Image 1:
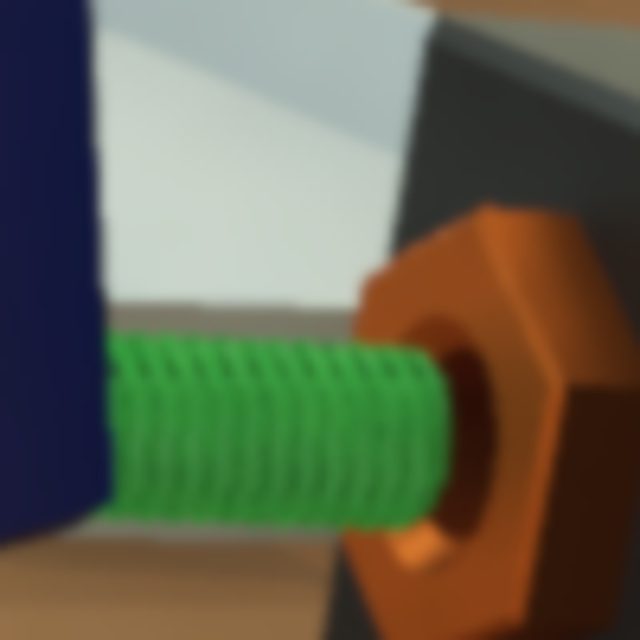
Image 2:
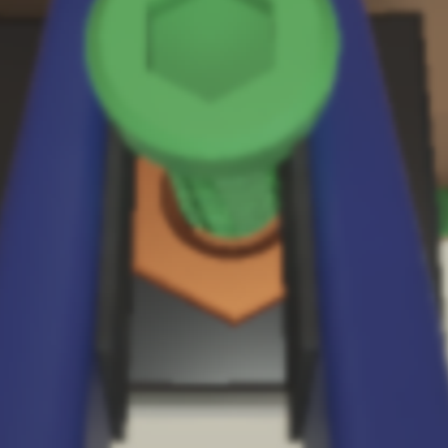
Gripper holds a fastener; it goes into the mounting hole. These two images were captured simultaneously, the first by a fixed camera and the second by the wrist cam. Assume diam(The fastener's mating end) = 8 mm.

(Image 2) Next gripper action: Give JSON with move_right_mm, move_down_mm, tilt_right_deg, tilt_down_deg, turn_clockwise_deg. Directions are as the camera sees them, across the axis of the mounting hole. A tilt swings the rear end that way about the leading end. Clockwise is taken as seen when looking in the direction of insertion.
{"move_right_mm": 0.0, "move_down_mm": -0.1, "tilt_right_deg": 0, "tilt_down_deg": 0, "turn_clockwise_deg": 0}
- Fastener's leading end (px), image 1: (409, 439)
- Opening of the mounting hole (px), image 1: (432, 443)
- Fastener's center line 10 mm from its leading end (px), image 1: (196, 429)
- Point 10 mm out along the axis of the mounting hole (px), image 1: (220, 434)
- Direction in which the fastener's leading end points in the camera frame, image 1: [0.94, 0.04, 0.35]
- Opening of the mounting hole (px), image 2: (231, 192)
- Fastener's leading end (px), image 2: (231, 191)
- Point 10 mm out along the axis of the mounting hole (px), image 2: (227, 163)
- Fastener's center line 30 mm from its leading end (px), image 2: (216, 79)
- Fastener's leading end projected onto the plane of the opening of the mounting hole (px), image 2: (231, 194)
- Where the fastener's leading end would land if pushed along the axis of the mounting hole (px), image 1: (432, 440)
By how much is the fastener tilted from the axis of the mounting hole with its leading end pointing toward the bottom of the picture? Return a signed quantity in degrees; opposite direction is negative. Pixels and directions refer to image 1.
0
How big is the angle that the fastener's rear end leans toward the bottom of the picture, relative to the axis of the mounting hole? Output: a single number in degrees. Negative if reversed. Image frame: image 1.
0
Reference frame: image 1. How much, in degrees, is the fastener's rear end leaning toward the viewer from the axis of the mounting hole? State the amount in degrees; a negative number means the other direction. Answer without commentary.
0
